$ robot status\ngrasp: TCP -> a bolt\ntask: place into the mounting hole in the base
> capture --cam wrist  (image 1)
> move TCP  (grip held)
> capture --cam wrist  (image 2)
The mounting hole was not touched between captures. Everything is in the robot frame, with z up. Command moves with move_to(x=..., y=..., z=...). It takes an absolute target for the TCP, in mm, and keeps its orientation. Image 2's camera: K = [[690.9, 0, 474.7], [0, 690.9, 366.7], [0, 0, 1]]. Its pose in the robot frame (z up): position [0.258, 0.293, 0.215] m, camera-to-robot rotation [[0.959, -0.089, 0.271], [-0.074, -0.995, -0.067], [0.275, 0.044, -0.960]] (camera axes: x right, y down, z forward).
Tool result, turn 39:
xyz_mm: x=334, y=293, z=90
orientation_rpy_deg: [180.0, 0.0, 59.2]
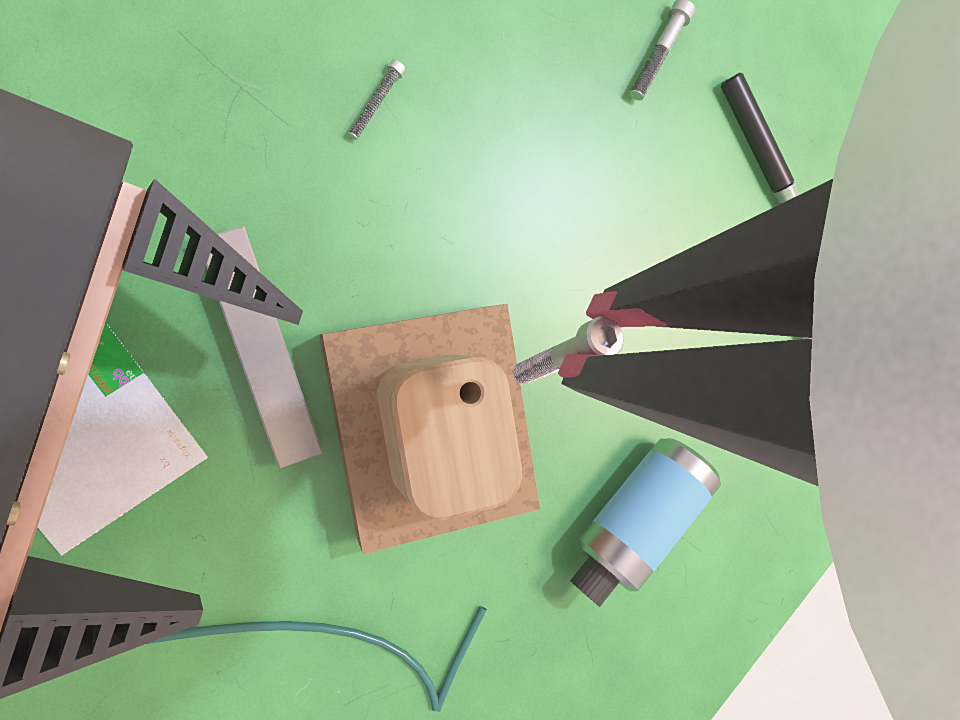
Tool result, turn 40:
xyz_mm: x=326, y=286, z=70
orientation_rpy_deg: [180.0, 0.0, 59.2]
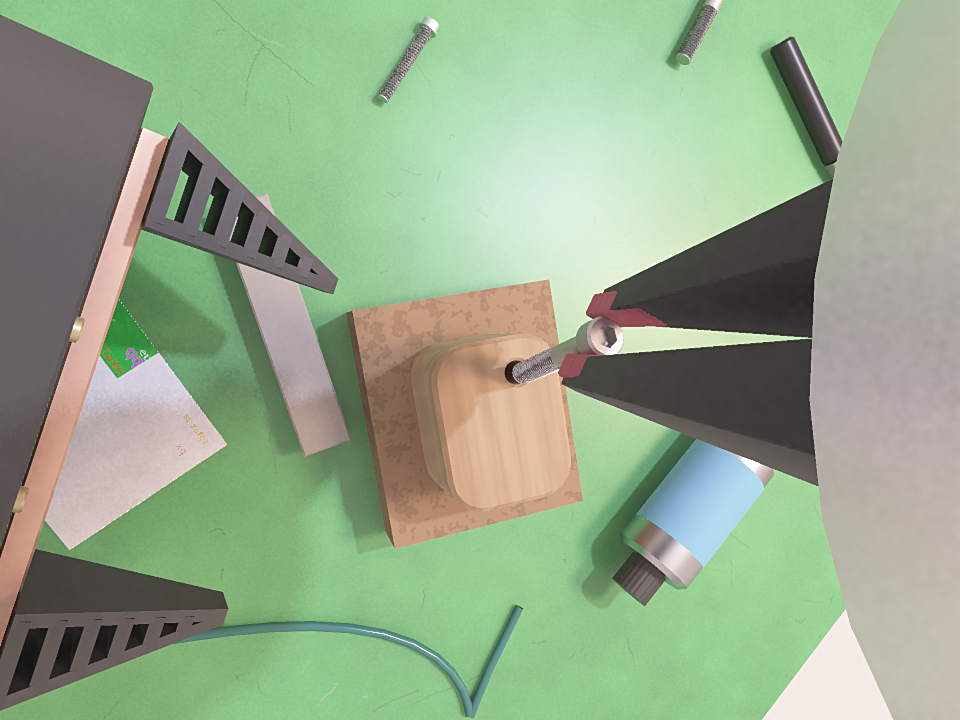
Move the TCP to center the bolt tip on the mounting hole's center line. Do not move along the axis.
move_to(x=326, y=286, z=70)

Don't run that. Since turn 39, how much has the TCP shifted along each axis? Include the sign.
x=-8, y=-7, z=-20
